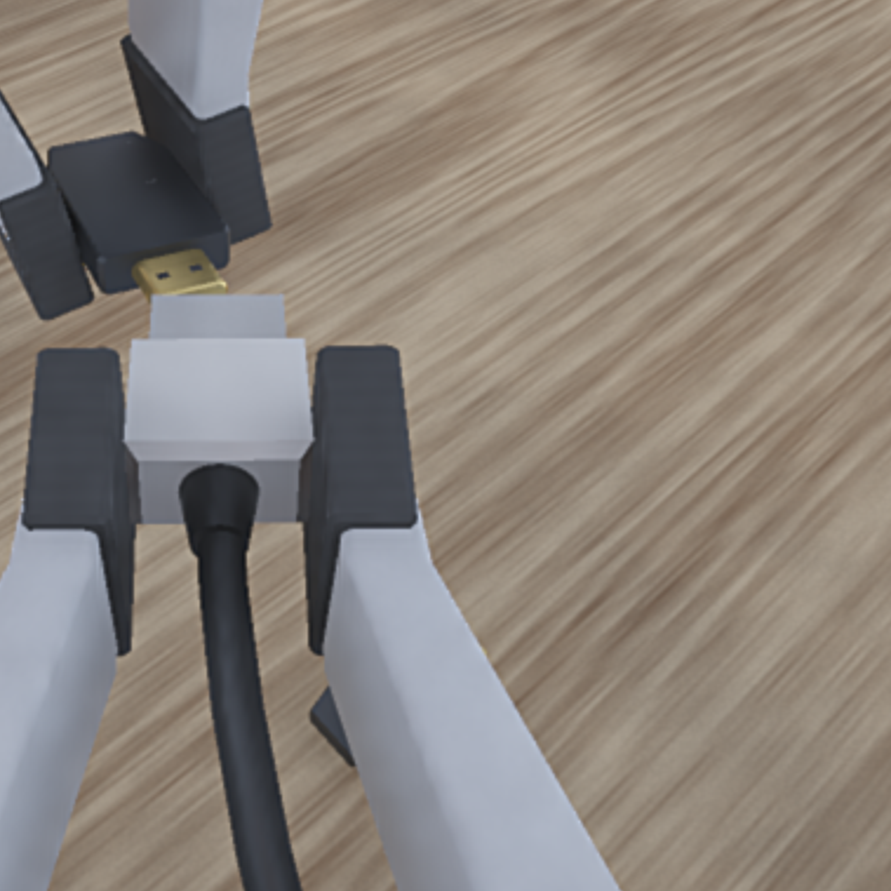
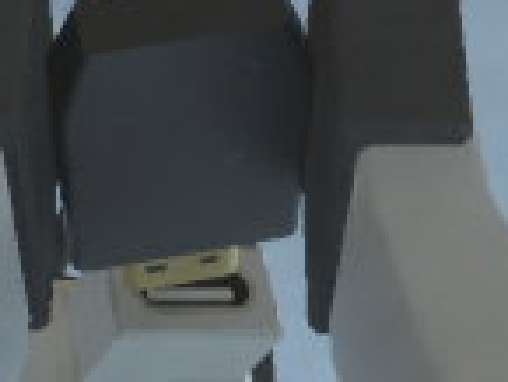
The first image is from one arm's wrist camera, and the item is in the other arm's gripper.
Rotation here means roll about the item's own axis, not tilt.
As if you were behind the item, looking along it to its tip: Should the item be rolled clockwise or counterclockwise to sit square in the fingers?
clockwise

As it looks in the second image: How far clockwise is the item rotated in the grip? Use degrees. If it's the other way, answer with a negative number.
-11

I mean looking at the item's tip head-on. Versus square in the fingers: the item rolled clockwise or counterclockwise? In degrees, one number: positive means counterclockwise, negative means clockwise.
-11
